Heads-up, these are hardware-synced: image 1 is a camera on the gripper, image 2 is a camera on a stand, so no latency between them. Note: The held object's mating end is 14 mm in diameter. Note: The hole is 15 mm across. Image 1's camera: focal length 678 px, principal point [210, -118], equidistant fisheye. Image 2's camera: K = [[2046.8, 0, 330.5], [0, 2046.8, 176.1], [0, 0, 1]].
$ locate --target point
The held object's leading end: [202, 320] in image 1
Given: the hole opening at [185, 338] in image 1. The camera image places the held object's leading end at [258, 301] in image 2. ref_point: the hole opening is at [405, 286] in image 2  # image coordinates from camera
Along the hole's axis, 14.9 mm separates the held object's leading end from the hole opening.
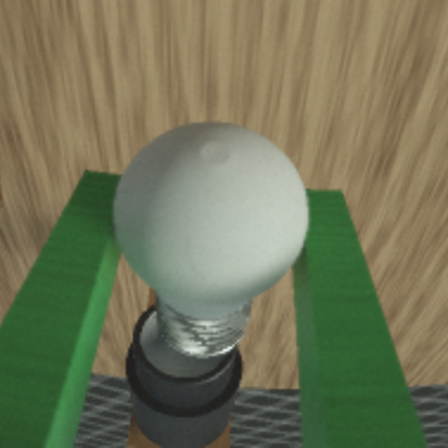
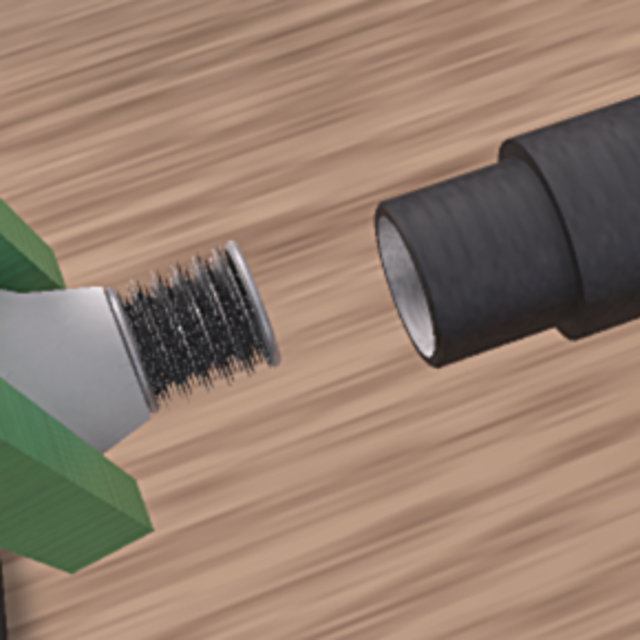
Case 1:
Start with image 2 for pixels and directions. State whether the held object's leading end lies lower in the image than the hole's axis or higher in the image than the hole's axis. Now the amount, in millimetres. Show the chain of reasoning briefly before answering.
Leading end at [258, 301], hole at [405, 286]
Gap along the axis ≈ 14.9 mm
Pushed straight in, it lands at [396, 254]
Its miss has a component of 32.9 px up in the image
Scale that way ≈ 9.85 px/mm
Offset = 32.9 / 9.85 = 3.3 mm
=> 3.3 mm higher
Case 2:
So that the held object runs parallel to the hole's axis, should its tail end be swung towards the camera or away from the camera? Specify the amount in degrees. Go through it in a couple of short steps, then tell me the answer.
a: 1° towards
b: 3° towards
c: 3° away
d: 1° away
If it were straight, the held object would be seen about 83° from end-on
It's seen about 86° from end-on
Its tail end leans 86 - 83 = 3° away from the camera, so its leading end points towards the camera
=> b
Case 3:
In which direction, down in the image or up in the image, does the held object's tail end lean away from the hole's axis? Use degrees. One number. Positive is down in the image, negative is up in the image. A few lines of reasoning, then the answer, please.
Leading end at [258, 301]
20 mm back along its center line: [69, 374]
If it were straight, that would be at [67, 366]
The difference has a component of 7.7 px down in the image
At about 10.15 px/mm, that's 7.7 / 10.15 = 0.8 mm
Its tail end leans asin(0.8 / 20) = 2° that way, so its leading end points up in the image
=> 2
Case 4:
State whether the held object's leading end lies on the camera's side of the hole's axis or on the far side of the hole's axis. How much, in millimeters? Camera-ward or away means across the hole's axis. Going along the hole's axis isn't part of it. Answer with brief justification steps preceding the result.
Image 2: leading end at [258, 301], hole at [405, 286]
Image 1: leading end at [202, 320], hole at [185, 338]
Let g be the gap along the axis, d the offset away from image 2's camera, and s the offset downward in image 2
s ≈ -3.3 mm
In image 2 it looks 14.4 mm out along the axis: 0.98 g + 0.2 d = 14.4
In image 1 it looks 3.2 mm out along the axis: 0.37 g + 0.8 d + 0.48 s = 3.2
Solving: g = 14.9 mm, d = -0.9 mm
=> 0.9 mm to the camera's side
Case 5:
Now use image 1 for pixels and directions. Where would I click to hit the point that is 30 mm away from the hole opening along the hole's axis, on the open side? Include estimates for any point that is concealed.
[188, 262]
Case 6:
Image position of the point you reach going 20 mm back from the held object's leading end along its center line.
[207, 253]
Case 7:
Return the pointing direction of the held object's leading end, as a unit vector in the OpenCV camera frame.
[-0.05, 0.90, 0.43]
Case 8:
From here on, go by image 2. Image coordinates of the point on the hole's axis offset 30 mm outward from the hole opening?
[124, 382]
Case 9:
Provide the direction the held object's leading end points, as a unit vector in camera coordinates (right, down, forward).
[0.93, -0.35, 0.12]
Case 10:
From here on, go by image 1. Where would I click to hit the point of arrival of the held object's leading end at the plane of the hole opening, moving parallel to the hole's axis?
[199, 352]
